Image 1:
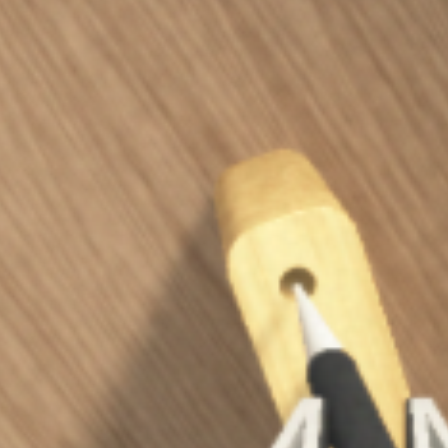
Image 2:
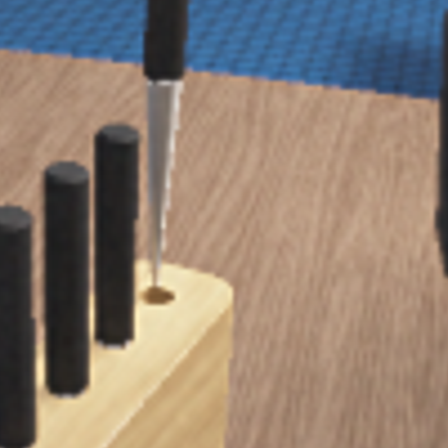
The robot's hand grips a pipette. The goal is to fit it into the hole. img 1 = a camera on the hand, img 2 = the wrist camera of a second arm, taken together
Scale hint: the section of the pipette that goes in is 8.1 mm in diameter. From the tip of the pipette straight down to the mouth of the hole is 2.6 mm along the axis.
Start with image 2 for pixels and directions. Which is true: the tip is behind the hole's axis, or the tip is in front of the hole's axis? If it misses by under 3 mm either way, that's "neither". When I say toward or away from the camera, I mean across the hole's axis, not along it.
neither
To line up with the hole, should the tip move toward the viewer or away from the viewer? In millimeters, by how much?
Toward, 0.5 mm
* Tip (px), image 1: (296, 287)
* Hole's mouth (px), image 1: (298, 284)
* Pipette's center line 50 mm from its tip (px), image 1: (327, 363)
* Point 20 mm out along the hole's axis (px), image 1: (308, 310)
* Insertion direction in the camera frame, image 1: [-0.17, -0.40, 0.90]
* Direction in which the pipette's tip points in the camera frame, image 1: [-0.17, -0.40, 0.90]
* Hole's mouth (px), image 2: (156, 296)
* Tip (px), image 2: (154, 286)
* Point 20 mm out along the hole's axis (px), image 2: (158, 222)
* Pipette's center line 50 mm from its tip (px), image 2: (162, 94)
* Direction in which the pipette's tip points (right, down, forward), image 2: [-0.09, 0.88, 0.48]
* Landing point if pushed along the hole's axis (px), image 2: (154, 295)
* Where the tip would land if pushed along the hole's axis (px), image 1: (295, 284)
